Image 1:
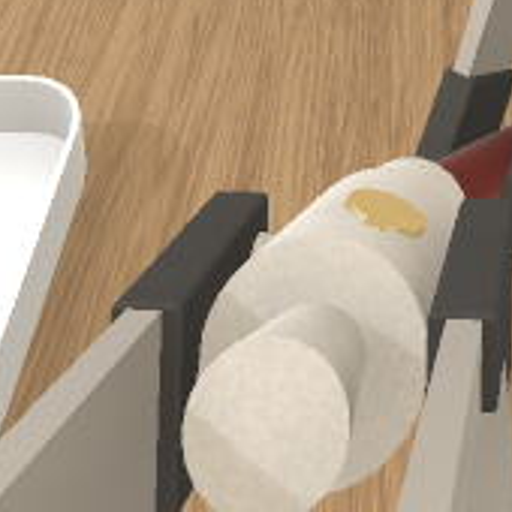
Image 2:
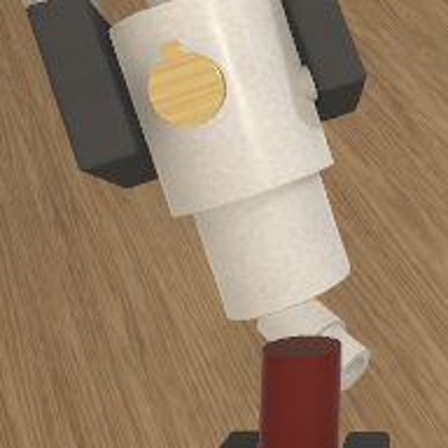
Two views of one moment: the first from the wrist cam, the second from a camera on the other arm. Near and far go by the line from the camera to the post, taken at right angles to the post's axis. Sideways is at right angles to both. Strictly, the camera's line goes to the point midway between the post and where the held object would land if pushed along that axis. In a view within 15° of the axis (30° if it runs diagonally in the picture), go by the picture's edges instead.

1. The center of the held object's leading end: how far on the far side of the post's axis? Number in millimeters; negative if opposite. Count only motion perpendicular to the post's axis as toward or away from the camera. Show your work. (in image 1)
Image 1: leading end at (409, 221), post at (426, 207)
Image 2: leading end at (291, 291), post at (302, 345)
Let g be the gap along the axis, d the offset away from image 1's camera, and s the offset downward in image 1
s ≈ 0.6 mm
In image 1 it looks 3.8 mm out along the axis: 0.56 g + 0.83 d = 3.8
In image 2 it looks 9.7 mm out along the axis: 0.96 g + 0.16 d + 0.22 s = 9.7
Solving: g = 10.4 mm, d = -2.4 mm
=> -2.4
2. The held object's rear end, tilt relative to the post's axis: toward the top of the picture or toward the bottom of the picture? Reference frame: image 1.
Down
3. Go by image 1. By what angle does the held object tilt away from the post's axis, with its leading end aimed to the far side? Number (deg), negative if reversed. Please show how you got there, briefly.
Leading end at (409, 221)
50 mm back along its center line: (323, 346)
If it were straight, that would be at (205, 341)
The difference has a component of 93.4 px to the near side
At about 6.3 px/mm, that's 93.4 / 6.3 = 14.8 mm
Its rear end leans asin(14.8 / 50) = 17° that way, so its leading end points to the far side
=> 17
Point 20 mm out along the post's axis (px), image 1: (368, 241)
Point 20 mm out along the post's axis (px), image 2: (306, 238)
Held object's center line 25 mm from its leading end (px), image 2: (248, 164)
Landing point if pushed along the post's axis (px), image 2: (289, 348)
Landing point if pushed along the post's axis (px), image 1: (436, 205)
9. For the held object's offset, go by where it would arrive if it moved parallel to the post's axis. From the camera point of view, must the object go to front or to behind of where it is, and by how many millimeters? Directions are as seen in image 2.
To behind, 0.9 mm
